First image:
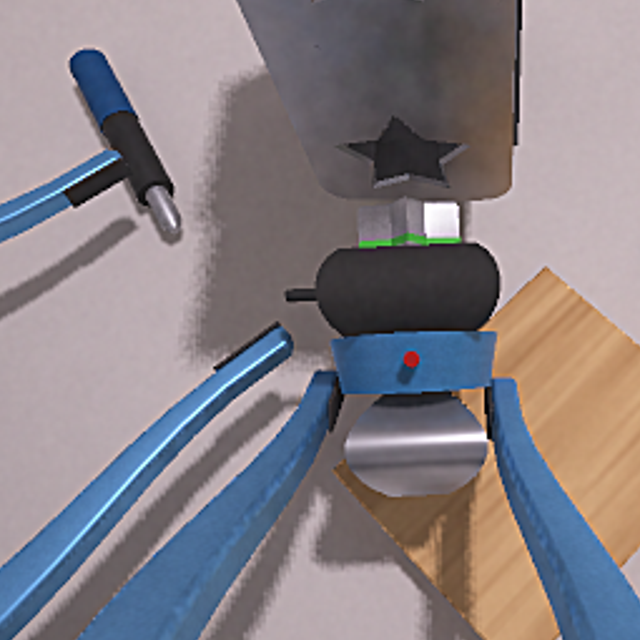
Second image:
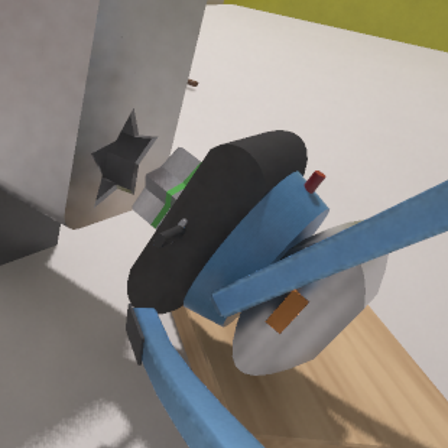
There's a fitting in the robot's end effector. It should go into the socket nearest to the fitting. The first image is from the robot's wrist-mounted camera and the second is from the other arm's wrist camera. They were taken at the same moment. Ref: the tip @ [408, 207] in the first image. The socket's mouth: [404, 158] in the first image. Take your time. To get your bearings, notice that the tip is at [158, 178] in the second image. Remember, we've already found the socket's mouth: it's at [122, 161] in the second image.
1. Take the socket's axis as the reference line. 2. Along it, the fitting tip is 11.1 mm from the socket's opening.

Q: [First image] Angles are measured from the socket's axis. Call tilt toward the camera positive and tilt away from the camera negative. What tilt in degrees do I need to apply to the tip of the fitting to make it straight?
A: -16°

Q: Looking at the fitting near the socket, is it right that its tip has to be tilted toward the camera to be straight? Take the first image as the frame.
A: No

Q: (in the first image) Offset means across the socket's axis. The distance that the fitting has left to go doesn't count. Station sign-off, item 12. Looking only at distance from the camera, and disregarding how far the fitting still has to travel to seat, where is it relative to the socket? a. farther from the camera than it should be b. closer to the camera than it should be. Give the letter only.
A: a

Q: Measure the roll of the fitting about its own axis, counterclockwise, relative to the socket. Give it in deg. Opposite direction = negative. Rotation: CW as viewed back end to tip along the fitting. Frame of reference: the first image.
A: -5

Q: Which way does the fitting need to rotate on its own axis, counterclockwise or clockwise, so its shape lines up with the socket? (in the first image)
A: Counterclockwise

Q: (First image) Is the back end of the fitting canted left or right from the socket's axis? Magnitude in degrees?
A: 7° right

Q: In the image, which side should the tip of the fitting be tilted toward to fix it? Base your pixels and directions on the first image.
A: Right
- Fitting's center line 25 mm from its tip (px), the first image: [413, 329]
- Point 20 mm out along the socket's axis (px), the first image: [396, 244]
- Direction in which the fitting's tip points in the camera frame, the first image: [-0.05, -1.00, 0.07]
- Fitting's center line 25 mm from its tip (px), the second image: [234, 239]
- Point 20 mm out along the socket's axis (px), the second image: [184, 188]
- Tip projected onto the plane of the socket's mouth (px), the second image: [125, 163]
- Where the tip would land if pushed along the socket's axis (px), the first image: [411, 161]

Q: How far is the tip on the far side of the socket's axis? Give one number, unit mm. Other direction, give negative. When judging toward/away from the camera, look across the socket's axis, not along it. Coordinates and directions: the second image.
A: 1.8

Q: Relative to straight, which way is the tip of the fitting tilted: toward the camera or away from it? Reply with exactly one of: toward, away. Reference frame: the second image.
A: toward

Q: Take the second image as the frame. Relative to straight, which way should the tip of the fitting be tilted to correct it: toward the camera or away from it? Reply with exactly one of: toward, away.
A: away
